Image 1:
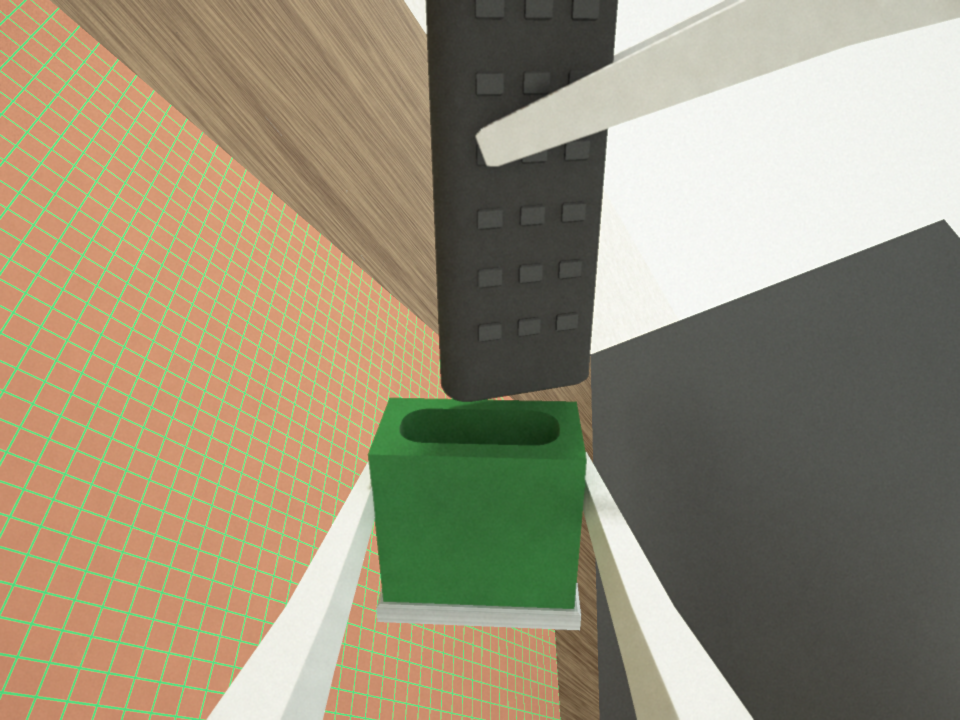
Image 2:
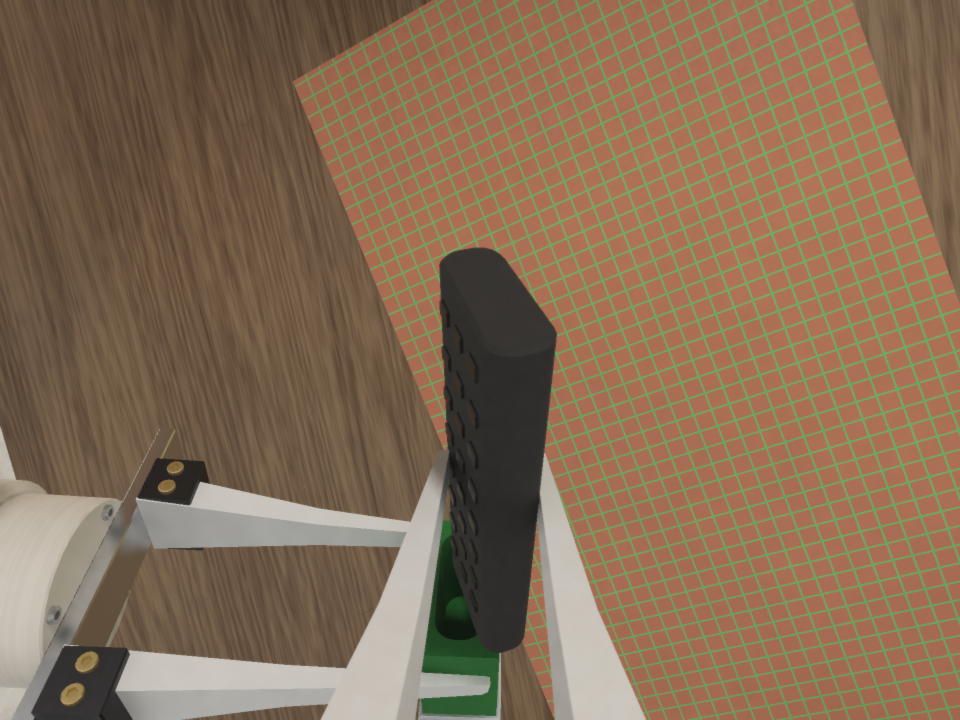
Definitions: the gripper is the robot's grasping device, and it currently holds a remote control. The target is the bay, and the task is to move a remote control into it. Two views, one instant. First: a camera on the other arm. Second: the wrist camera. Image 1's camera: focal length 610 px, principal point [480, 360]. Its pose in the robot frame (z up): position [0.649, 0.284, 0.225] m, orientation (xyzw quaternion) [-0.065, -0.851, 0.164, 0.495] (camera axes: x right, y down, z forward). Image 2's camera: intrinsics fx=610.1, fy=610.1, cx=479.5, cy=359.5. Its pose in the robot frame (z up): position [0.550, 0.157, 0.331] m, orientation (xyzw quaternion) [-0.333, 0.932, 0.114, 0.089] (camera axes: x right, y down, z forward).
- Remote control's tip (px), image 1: [515, 381]
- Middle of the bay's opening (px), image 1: [479, 426]
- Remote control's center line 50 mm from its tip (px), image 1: [520, 163]
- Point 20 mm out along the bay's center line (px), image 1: [478, 347]
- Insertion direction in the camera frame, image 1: [0.01, 0.90, 0.44]
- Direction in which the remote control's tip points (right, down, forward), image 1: [0.01, 0.90, 0.44]
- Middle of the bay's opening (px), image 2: [461, 582]
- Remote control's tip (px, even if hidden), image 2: [487, 595]
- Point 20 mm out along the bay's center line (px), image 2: [460, 547]
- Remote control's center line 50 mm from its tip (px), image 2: [489, 493]
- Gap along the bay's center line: 7.4 mm
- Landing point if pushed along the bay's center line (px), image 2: [486, 607]
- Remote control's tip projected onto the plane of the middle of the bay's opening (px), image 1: [515, 408]
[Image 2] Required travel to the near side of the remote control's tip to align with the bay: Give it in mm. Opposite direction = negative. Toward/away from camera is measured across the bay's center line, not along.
-8.6
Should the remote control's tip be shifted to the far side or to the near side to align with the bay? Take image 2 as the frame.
Far side
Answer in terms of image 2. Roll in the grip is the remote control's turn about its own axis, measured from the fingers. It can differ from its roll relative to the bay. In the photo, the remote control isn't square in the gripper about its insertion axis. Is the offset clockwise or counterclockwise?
Counterclockwise
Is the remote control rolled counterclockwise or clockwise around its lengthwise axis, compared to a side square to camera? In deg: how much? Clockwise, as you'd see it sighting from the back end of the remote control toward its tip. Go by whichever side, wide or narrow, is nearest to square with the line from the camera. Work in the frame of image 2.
Counterclockwise, 21 degrees
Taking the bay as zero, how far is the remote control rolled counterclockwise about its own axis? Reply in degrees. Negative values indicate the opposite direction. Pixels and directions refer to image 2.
21
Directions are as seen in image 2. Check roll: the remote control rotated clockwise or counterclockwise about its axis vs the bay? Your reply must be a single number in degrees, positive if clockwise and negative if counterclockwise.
-21
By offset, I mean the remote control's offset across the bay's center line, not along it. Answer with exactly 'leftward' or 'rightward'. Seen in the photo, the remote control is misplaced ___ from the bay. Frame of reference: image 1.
rightward
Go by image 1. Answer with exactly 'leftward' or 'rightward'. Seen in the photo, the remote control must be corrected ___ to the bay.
leftward
